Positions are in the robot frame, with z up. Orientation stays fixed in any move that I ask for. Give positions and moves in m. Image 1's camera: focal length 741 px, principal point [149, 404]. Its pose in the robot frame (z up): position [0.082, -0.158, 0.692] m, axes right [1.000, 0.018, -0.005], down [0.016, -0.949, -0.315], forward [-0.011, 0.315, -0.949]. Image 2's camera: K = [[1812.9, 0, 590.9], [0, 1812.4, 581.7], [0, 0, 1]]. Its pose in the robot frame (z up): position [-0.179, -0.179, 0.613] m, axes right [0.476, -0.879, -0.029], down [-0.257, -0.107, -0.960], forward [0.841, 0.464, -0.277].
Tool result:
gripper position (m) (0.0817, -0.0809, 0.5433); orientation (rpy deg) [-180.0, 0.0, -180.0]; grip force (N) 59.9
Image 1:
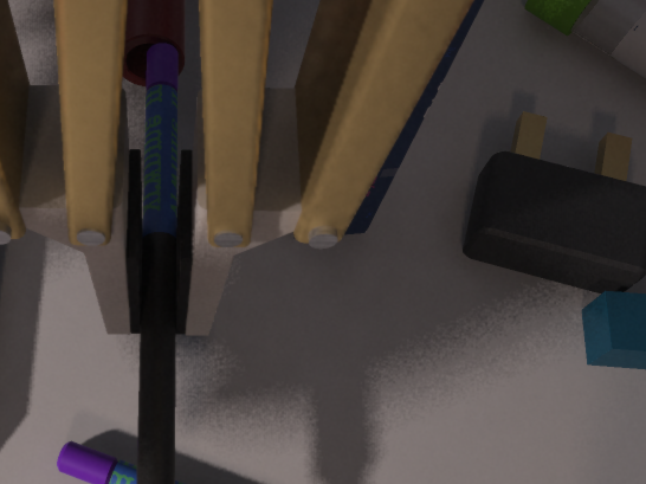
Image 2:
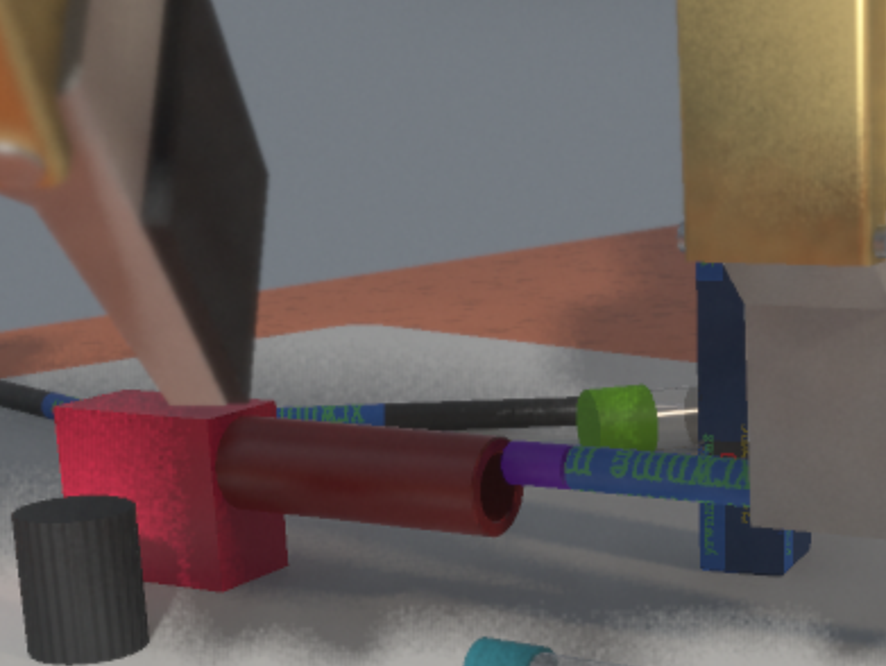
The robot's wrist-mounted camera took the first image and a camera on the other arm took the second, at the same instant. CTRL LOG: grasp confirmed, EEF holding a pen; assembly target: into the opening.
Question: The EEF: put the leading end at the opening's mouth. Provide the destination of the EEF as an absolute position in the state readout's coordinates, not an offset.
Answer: (0.0786, -0.0808, 0.5395)
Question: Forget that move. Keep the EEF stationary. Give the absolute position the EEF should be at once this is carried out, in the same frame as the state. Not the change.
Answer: (0.0817, -0.0809, 0.5433)
